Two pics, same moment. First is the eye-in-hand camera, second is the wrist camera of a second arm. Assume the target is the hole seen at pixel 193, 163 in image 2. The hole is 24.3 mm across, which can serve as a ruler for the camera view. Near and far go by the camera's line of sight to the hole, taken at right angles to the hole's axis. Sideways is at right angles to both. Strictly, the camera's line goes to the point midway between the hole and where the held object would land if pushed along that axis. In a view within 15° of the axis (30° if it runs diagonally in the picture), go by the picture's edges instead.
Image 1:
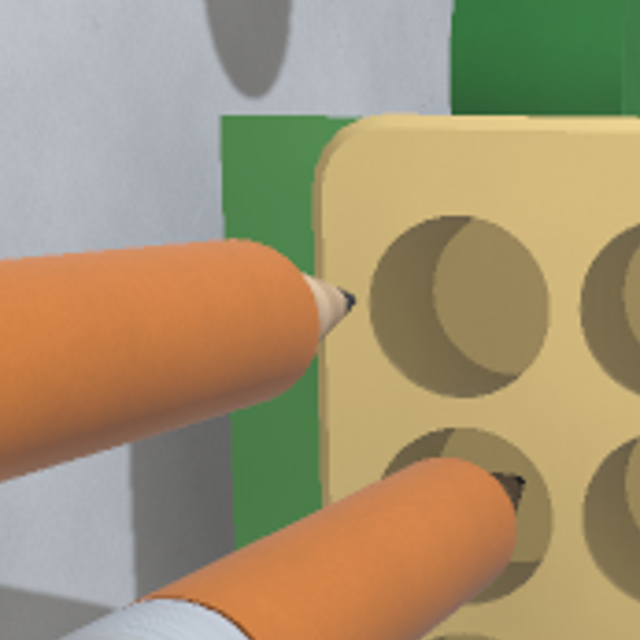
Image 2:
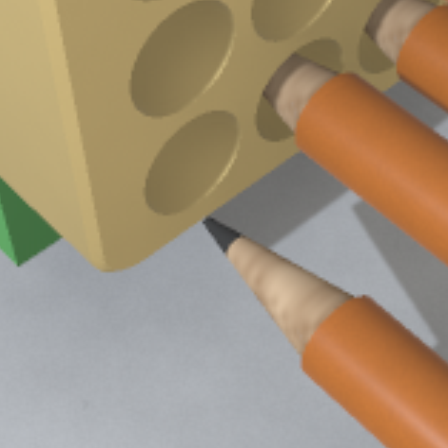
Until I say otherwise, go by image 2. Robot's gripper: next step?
Shift the gripped marker 6.8 mm up in the image and 11.6 mm towards the camera. Then slide it straight in.
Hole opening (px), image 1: (459, 307)
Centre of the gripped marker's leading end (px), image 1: (349, 300)
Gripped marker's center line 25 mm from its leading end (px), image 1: (278, 314)
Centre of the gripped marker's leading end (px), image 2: (206, 220)
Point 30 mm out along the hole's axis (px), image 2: (300, 253)
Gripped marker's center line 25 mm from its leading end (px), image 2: (291, 295)
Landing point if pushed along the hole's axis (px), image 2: (194, 209)
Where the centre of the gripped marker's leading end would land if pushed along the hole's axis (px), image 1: (358, 298)
